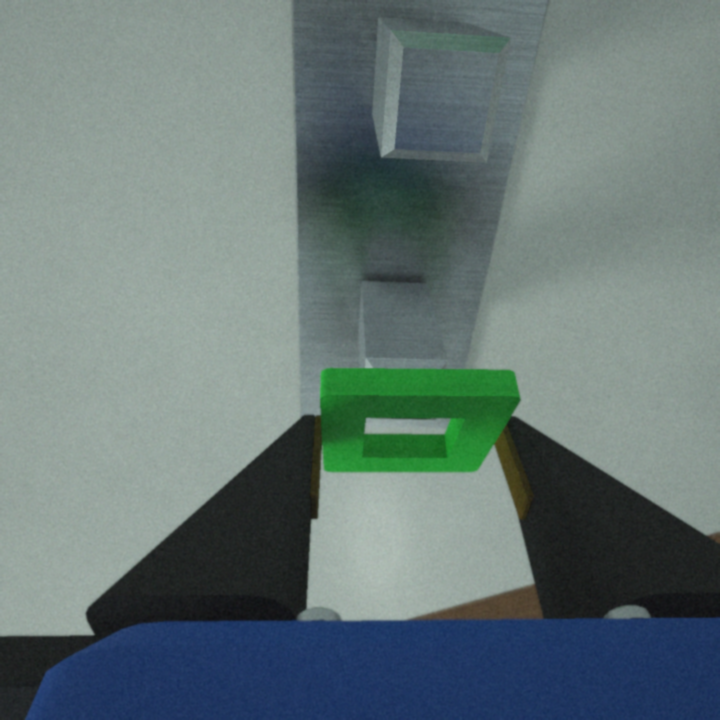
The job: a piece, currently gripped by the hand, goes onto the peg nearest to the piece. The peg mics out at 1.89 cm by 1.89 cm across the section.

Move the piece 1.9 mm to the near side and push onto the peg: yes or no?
No. That move goes the wrong way. Tilt the piece's back end 3 deg right and 19 deg to the near side, pivoting on its leading end. Move the piece 1.9 mm to the far side. Then slide it straight on.
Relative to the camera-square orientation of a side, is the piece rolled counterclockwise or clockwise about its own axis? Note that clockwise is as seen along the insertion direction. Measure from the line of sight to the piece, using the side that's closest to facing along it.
Clockwise
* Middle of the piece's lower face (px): (408, 414)
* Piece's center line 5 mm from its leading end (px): (409, 434)
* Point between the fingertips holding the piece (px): (409, 426)
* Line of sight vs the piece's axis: 62 deg
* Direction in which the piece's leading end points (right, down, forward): [-0.01, -0.83, 0.56]
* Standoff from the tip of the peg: 8.5 mm
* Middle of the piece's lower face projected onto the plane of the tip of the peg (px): (404, 389)
